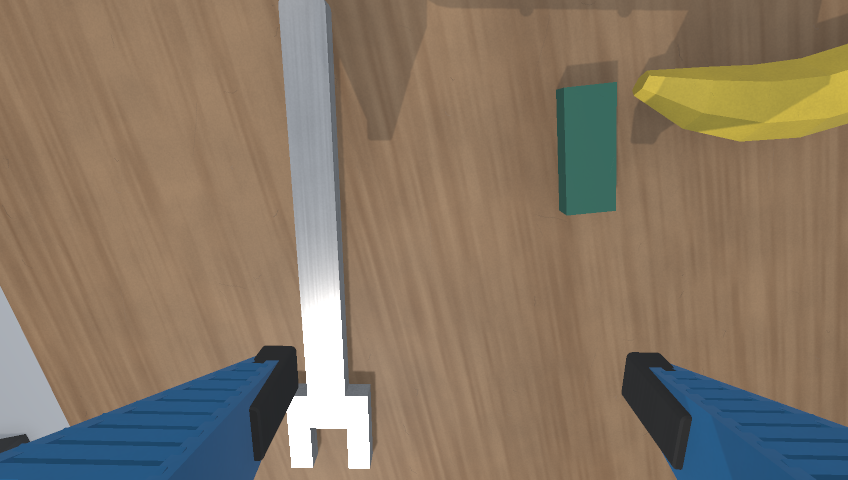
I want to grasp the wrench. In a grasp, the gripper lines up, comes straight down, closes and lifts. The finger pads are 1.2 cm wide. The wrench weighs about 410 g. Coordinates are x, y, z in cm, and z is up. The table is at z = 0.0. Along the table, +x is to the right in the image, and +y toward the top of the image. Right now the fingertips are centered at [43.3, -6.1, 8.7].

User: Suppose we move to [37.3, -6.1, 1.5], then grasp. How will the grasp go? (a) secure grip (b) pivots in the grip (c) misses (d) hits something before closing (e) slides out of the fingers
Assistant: c

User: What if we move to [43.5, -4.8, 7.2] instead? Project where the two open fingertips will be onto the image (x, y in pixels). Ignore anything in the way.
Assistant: [315, 303] and [614, 308]

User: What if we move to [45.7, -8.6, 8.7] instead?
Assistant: [379, 439] and [690, 445]

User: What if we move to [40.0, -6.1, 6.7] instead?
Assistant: [217, 335] and [498, 340]

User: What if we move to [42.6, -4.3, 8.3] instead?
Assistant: [271, 303] and [598, 308]
